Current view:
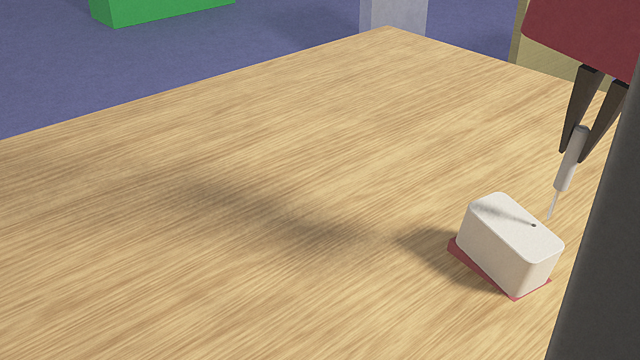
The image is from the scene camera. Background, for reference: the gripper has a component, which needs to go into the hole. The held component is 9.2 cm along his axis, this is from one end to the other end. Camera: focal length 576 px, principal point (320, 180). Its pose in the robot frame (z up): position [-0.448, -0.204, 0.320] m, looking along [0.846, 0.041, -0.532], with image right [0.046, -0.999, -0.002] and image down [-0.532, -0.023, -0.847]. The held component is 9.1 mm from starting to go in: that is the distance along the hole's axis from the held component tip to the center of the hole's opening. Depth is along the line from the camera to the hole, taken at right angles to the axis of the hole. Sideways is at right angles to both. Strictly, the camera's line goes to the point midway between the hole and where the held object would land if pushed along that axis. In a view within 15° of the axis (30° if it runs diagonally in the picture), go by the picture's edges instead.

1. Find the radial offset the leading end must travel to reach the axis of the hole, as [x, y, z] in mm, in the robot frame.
[2.3, 8.1, 1.2]
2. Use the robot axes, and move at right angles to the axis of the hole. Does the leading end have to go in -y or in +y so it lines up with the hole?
+y
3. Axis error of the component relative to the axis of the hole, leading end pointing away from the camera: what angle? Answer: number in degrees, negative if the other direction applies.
-4
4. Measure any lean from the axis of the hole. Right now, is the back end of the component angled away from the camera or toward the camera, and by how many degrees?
Away from the camera, 4 degrees
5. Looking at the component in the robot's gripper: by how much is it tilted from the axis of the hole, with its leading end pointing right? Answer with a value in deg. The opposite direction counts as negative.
4
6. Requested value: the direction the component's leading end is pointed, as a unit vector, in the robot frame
[0.05, 0.08, -1.00]
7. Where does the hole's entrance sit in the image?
(533, 224)
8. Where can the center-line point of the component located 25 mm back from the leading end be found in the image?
(556, 197)
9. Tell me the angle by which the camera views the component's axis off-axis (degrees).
56 degrees
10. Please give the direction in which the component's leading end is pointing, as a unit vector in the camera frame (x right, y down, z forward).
[-0.07, 0.81, 0.58]
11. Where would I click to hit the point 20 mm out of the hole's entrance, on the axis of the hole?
(541, 208)
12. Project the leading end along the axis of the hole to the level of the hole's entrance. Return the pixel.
(543, 227)
